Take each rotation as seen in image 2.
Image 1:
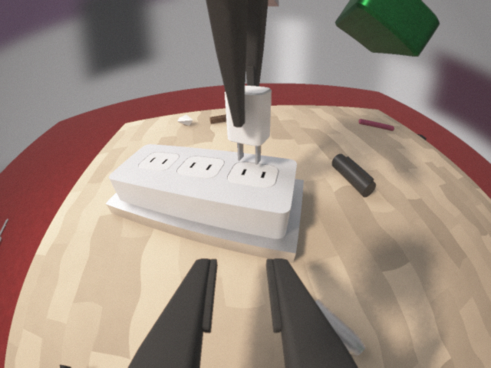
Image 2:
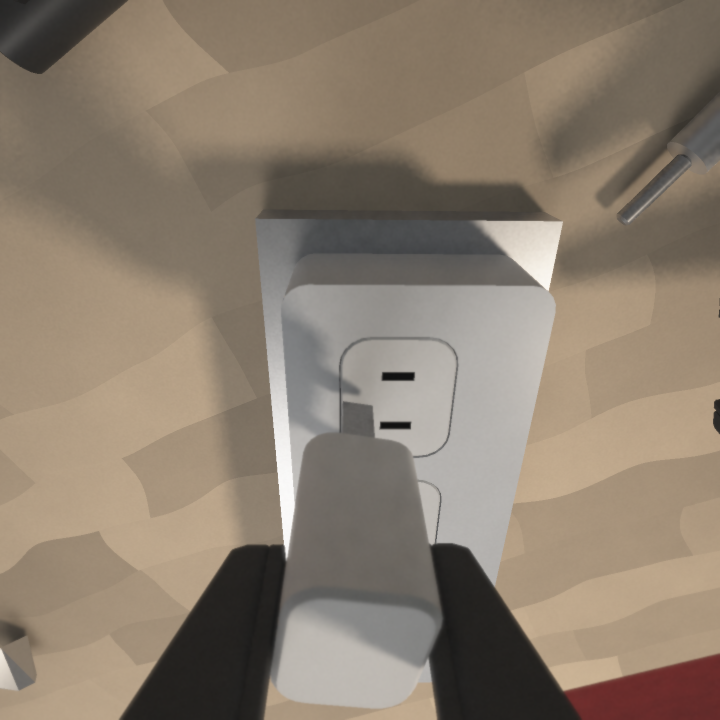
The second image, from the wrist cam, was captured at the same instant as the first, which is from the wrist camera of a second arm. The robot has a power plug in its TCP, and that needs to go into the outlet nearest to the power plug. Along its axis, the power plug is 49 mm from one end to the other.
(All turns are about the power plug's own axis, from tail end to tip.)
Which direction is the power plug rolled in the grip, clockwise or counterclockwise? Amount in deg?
Clockwise, 10°
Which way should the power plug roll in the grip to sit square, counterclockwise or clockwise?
Counterclockwise
